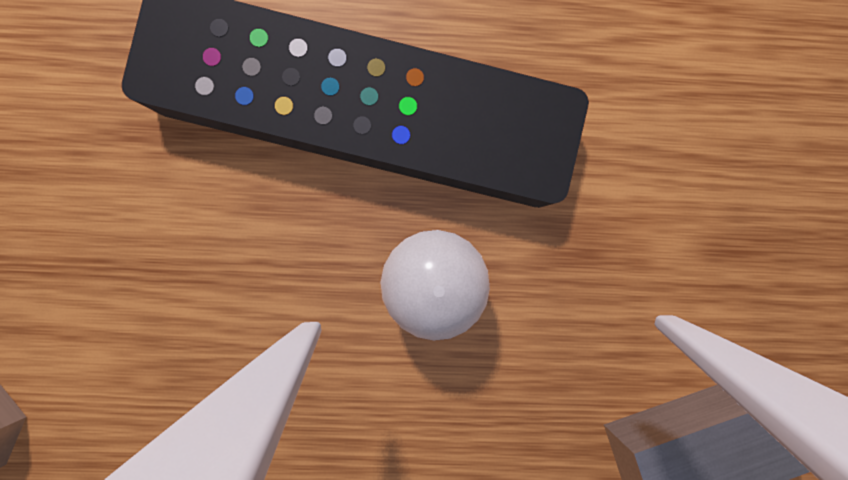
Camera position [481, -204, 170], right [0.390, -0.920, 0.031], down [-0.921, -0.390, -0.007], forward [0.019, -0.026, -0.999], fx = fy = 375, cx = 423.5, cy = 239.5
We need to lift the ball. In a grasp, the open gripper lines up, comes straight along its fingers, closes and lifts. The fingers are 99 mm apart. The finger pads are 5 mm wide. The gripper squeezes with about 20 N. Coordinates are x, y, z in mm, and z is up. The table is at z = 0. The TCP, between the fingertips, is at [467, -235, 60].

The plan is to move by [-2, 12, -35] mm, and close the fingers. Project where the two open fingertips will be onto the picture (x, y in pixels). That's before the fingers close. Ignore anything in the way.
[311, 298] and [566, 294]

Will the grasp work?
Yes
